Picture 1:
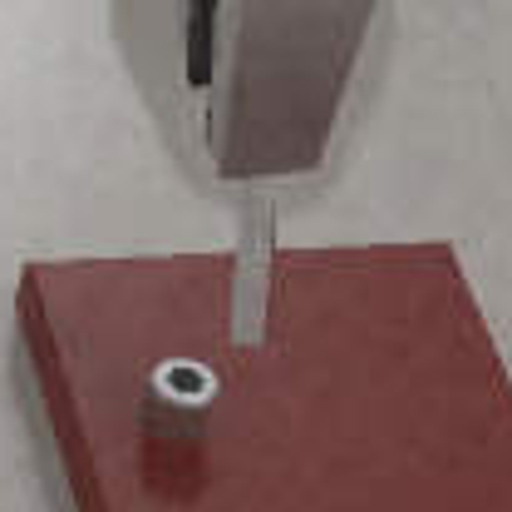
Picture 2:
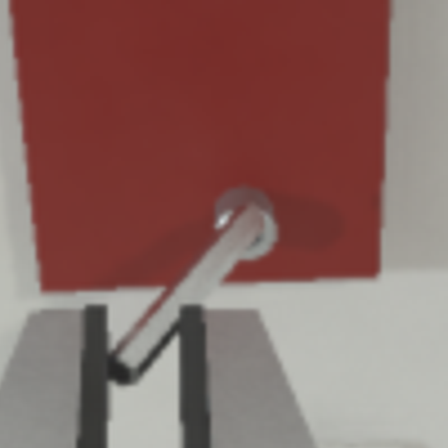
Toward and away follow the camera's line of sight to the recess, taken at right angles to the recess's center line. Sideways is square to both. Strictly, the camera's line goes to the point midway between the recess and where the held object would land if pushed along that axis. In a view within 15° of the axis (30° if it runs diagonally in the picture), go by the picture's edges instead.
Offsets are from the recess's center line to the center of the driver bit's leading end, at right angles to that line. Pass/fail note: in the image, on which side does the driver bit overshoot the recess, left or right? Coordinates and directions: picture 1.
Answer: Right
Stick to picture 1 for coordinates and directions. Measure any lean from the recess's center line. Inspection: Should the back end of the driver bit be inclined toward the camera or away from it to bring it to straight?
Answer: The back end should be inclined 23.9° toward the camera.
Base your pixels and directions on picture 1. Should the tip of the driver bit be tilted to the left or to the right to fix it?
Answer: The tip should be tilted to the left.
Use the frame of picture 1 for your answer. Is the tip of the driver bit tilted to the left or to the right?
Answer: The tip is tilted to the right.
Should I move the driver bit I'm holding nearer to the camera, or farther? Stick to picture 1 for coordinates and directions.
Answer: I should move it nearer.
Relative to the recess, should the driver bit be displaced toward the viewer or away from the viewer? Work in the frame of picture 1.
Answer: Toward the viewer
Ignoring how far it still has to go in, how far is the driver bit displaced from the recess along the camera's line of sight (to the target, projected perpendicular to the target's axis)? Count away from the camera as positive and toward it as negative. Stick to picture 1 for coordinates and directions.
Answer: +2.1 mm
